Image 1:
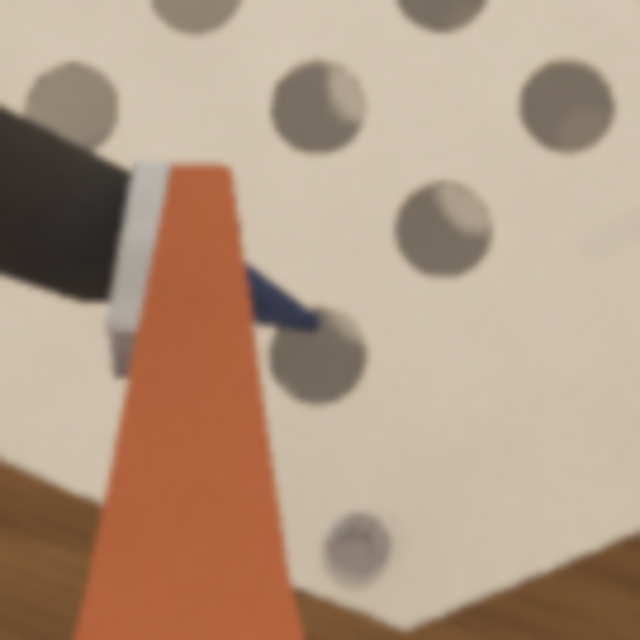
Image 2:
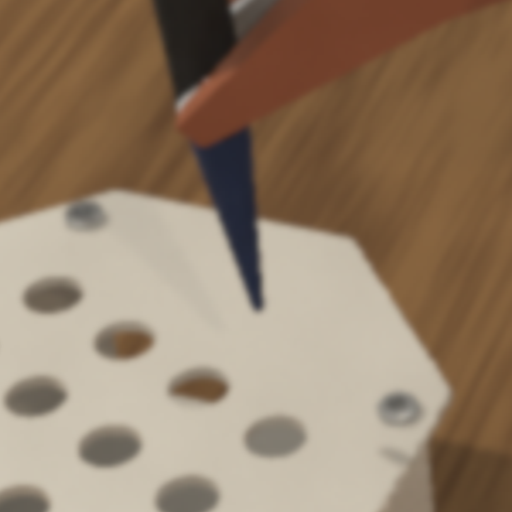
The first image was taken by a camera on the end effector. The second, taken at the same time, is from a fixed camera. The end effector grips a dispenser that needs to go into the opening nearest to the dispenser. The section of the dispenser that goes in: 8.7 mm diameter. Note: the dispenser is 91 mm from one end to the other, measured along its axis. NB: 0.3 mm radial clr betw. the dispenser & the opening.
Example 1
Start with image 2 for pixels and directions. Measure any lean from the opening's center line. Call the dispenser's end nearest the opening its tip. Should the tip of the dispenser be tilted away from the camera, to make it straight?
No

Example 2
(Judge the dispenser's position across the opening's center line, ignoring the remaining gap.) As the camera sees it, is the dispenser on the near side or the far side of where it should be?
the far side

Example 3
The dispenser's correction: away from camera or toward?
Toward the camera.

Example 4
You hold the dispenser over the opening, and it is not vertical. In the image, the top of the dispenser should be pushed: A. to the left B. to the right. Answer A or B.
B

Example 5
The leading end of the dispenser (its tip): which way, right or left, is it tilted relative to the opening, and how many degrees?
Right, 2.8°
